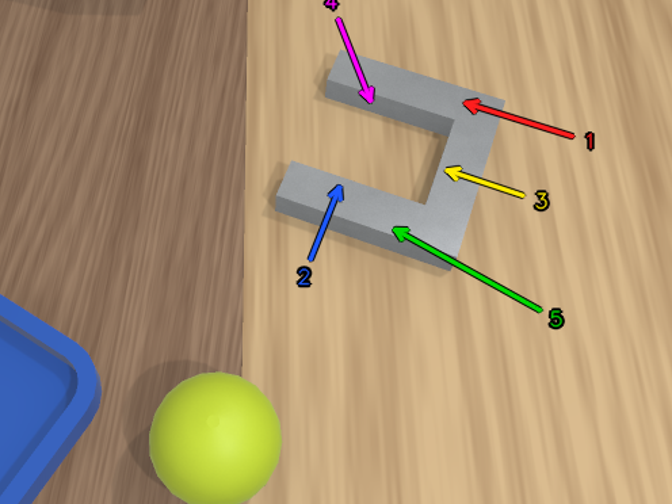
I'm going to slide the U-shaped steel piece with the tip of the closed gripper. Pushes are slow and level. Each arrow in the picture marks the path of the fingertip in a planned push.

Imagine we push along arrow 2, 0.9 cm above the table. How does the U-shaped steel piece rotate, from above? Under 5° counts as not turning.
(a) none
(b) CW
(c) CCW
b

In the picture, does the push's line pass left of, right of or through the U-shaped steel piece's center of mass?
Left of it

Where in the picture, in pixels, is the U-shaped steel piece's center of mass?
(407, 159)

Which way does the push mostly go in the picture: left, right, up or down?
up
